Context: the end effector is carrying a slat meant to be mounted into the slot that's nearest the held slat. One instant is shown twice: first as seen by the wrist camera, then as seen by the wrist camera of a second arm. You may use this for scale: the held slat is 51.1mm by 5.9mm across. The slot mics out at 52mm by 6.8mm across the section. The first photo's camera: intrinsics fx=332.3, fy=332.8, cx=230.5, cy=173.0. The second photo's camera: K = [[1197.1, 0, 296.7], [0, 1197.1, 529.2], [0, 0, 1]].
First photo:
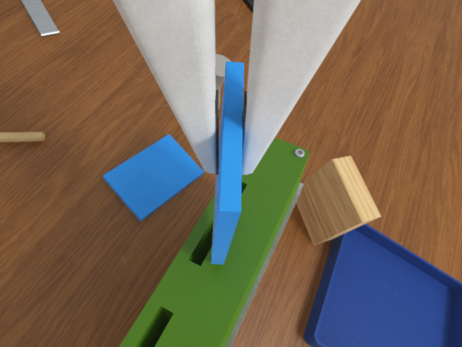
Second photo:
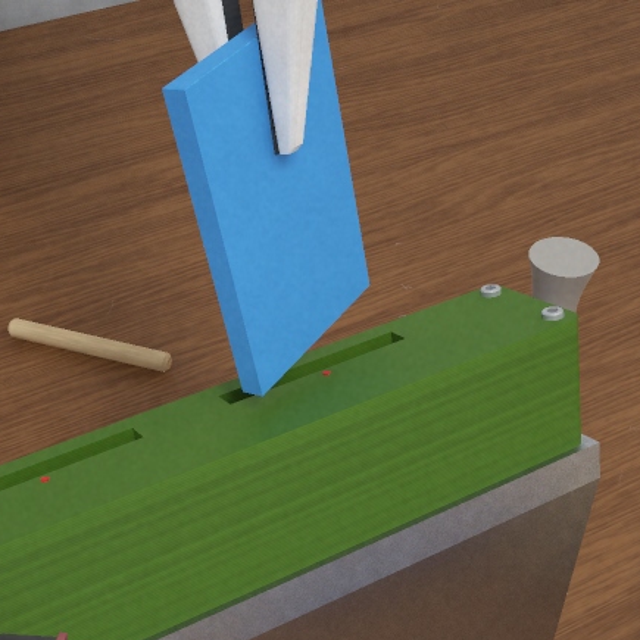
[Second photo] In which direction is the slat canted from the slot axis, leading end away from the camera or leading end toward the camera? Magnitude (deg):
away, 9.9 deg

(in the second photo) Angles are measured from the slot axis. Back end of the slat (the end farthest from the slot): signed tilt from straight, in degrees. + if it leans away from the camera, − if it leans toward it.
-9.9°

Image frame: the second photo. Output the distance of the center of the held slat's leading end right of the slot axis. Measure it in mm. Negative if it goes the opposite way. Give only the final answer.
0.0

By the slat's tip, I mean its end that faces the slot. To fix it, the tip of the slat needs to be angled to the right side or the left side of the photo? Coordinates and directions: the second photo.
It needs to be angled to the left side.

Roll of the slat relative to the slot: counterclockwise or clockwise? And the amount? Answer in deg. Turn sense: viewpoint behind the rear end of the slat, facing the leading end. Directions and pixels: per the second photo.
counterclockwise, 25.4 deg

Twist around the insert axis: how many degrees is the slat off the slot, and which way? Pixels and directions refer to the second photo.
25.4°, counterclockwise
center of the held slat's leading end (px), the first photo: (219, 211)
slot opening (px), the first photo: (220, 219)
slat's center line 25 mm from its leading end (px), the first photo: (222, 192)
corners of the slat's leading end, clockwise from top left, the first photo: (216, 165), (227, 165), (223, 264), (210, 264)
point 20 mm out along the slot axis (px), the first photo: (219, 199)
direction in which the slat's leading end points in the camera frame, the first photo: [-0.08, 0.43, 0.90]
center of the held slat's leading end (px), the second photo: (309, 337)
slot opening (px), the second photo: (313, 366)
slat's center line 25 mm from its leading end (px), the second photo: (290, 248)
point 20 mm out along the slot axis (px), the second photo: (302, 292)
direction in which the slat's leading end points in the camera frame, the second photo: [0.19, 0.74, 0.65]
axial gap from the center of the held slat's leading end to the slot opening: 8.1 mm
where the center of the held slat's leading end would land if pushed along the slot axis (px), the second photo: (313, 366)
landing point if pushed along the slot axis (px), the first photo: (219, 219)
